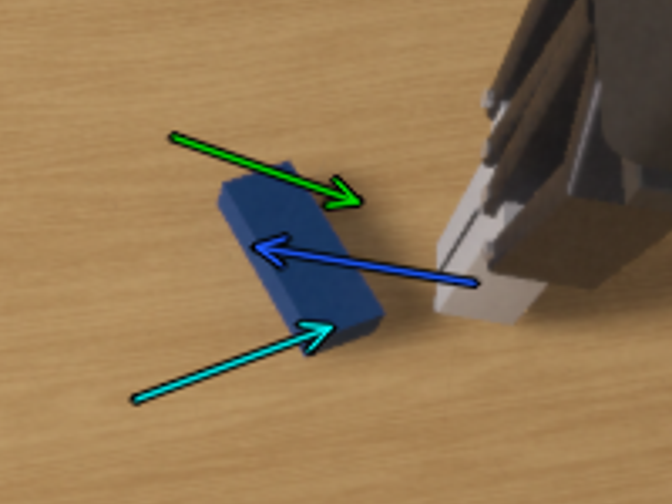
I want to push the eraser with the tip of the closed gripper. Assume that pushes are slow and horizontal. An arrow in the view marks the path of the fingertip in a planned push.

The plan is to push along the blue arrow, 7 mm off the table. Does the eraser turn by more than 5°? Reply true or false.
true
